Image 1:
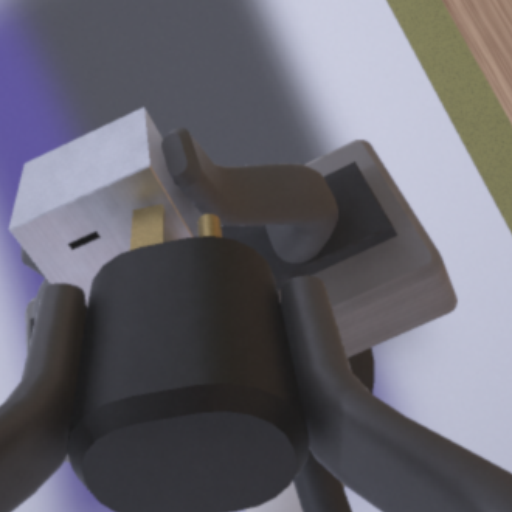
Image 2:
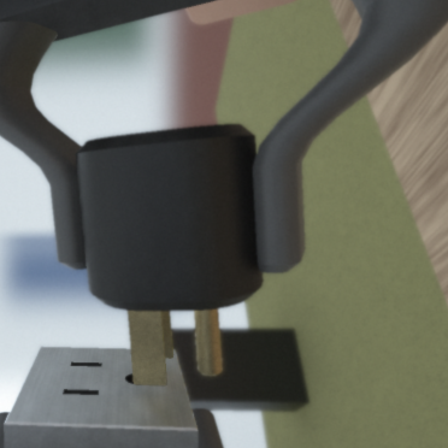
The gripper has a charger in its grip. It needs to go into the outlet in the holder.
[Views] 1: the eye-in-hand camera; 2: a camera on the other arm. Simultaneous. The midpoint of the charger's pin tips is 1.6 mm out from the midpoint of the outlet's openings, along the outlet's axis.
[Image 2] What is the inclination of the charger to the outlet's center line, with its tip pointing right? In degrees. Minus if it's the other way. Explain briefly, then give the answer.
Tip at (180, 371)
30 mm back along its center line: (169, 224)
If it were straight, that would be at (182, 223)
The difference has a component of 13.9 px left
At about 5.22 px/mm, that's 13.9 / 5.22 = 2.7 mm
Its rear end leans asin(2.7 / 30) = 5° that way, so its tip points right
Answer: 5
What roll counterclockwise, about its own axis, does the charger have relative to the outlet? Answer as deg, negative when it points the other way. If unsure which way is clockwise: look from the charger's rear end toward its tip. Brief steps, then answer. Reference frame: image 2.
Across its tip, its midline runs from (140, 369) to (222, 372)
Matched to the outlet, that would run from (139, 373) to (221, 368)
So it's rolled about 11° clockwise
Answer: -11
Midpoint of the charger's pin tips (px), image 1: (180, 226)
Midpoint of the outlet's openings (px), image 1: (120, 251)
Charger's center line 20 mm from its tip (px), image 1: (183, 305)
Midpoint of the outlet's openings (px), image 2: (108, 378)
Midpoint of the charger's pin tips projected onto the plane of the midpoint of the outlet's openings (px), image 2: (180, 378)
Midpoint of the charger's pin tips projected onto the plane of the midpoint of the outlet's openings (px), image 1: (180, 222)
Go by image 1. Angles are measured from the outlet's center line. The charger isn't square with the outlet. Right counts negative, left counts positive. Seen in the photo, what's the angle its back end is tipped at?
5°
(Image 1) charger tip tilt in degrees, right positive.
5
